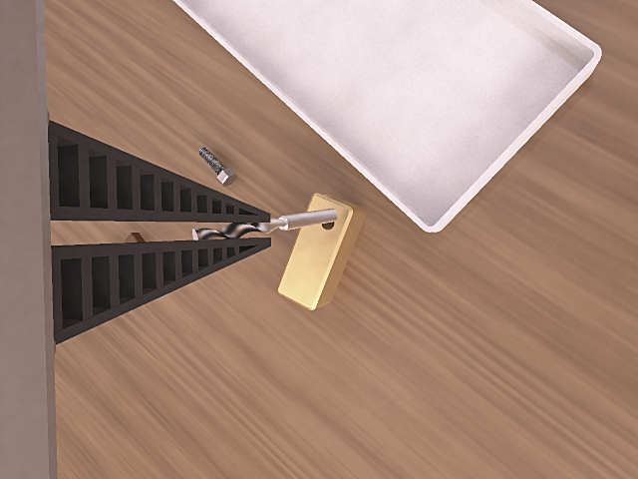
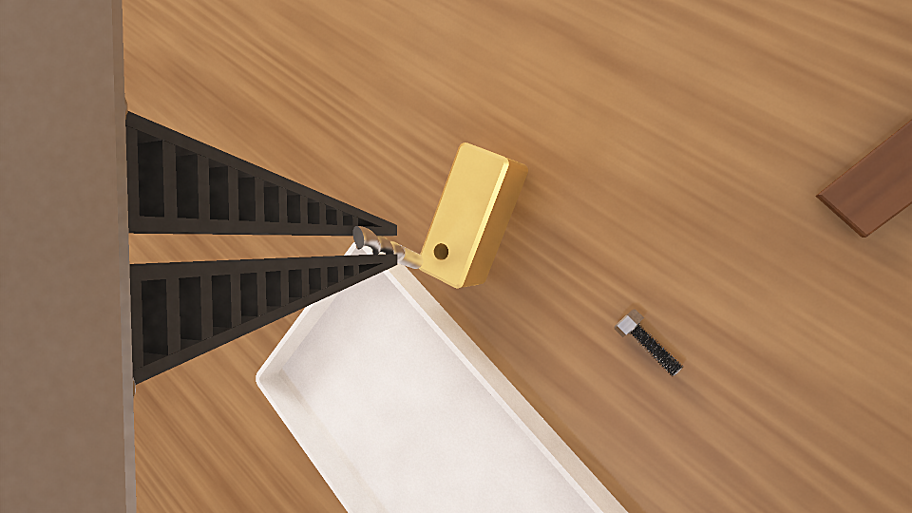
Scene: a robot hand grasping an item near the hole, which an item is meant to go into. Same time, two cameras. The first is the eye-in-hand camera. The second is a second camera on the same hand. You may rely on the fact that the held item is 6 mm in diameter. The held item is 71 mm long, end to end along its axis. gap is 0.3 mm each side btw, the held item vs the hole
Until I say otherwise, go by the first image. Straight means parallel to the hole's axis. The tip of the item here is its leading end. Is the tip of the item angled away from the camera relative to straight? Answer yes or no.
no
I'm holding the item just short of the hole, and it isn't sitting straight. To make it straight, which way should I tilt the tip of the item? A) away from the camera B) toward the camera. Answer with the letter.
A
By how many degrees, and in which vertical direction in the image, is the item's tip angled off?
8° up
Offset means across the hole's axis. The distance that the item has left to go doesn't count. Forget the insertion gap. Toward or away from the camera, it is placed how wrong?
Too much toward the camera
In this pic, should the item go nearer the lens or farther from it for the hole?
Farther
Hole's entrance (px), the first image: (327, 222)
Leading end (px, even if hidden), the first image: (333, 214)
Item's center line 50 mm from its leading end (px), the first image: (245, 229)
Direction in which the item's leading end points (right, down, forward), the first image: [0.66, -0.15, 0.74]
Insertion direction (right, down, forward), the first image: [0.38, -0.03, 0.92]
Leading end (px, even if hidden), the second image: (415, 261)
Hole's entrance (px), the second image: (441, 251)
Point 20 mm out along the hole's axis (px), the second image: (414, 252)
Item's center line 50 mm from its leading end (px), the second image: (380, 246)
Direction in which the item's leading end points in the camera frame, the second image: [0.13, 0.09, 0.99]
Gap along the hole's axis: 9.1 mm
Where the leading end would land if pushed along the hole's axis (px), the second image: (427, 260)
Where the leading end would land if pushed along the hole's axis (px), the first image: (340, 215)
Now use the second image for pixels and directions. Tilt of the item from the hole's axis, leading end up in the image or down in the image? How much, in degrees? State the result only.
Down, 6°
